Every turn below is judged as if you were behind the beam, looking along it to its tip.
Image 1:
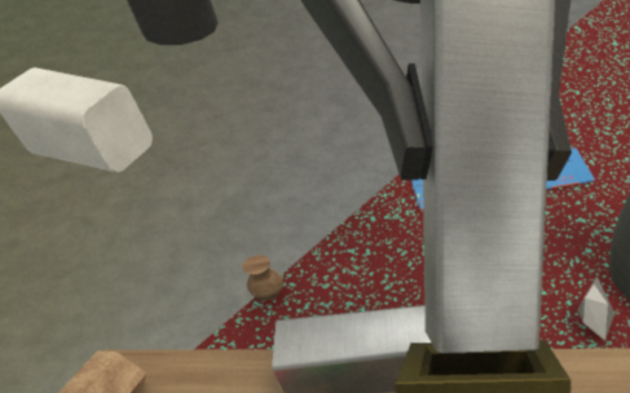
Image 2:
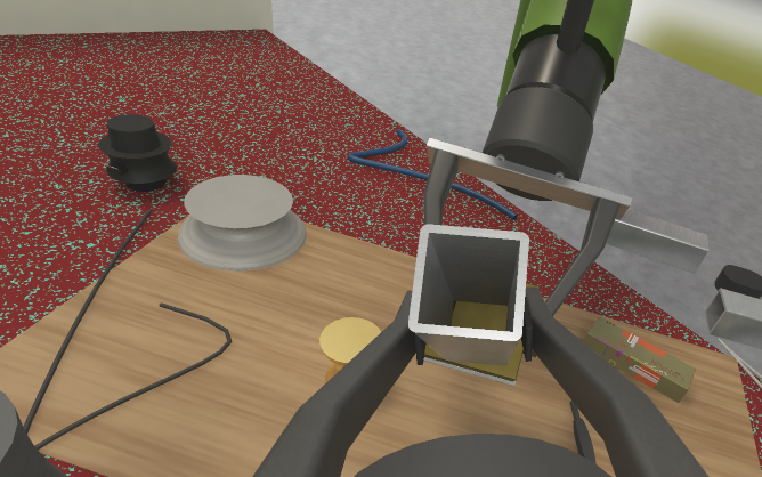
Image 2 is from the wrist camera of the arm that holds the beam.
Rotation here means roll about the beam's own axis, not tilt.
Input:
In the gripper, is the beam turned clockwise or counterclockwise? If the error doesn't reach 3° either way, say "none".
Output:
clockwise
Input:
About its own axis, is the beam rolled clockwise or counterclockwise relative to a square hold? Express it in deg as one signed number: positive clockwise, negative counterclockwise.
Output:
7
